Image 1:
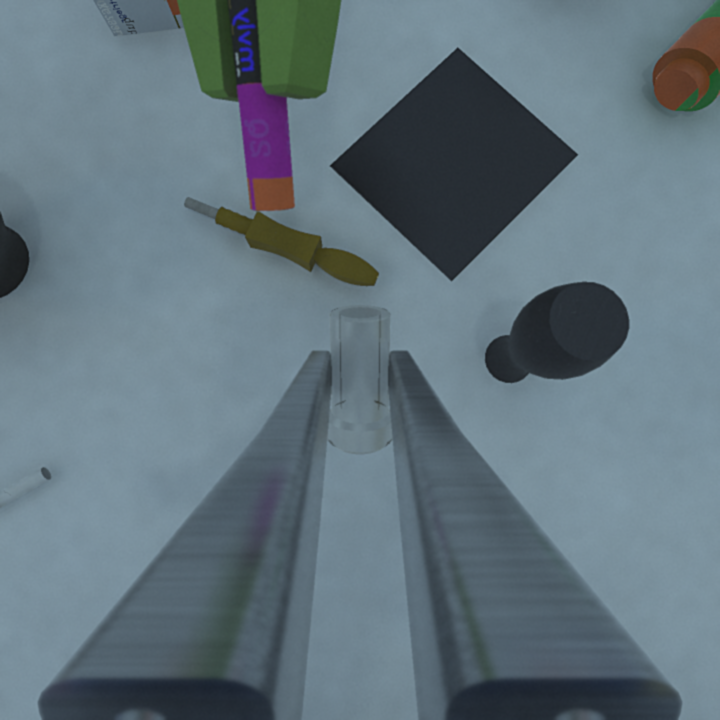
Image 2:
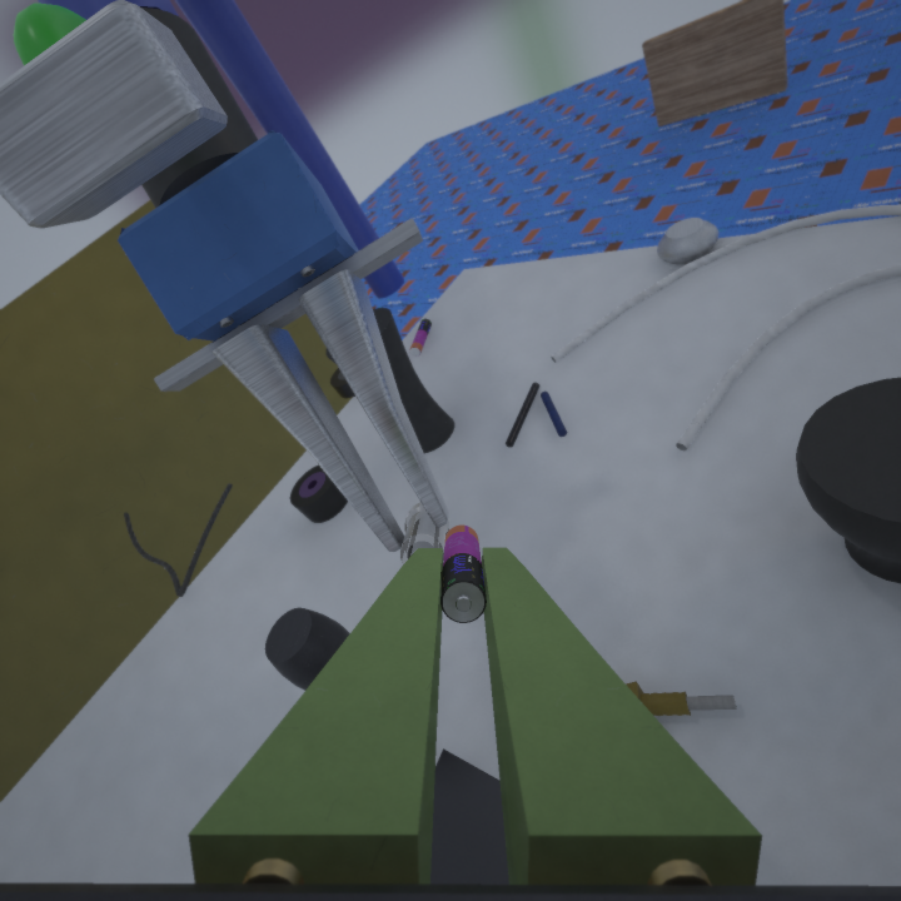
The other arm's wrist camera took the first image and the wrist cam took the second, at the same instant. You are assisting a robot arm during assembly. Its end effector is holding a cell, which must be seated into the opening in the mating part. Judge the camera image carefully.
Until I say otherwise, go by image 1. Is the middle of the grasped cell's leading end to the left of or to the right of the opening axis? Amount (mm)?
Left, 21.1 mm
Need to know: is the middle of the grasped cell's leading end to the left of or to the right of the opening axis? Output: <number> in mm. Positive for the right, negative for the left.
-21.1
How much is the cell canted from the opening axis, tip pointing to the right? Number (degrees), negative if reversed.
2
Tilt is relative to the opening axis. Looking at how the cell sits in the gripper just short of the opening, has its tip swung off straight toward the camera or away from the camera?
Its tip has swung 2° away from the camera.
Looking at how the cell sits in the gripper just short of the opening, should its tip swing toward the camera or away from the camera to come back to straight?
Its tip should swing 2° toward the camera.
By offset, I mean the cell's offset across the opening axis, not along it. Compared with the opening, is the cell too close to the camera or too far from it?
Too close
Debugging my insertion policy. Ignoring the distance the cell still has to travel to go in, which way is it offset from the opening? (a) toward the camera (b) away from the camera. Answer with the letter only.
a
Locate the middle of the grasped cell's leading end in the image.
[272, 209]
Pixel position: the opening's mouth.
[360, 312]
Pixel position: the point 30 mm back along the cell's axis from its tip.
[259, 63]
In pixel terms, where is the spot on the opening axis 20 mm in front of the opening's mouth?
[360, 236]
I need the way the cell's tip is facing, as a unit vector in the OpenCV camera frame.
[0.03, 0.92, 0.40]
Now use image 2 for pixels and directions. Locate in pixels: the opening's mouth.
[422, 555]
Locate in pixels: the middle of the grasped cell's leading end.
[461, 540]
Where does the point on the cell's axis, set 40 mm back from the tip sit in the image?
[463, 594]
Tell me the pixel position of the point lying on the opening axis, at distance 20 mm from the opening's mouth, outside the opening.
[417, 578]
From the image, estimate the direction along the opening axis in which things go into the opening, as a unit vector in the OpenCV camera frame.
[0.01, -0.19, 0.98]
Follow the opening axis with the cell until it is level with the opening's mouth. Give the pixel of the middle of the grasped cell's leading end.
[461, 513]
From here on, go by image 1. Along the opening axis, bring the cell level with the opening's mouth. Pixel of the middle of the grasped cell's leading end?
[279, 319]
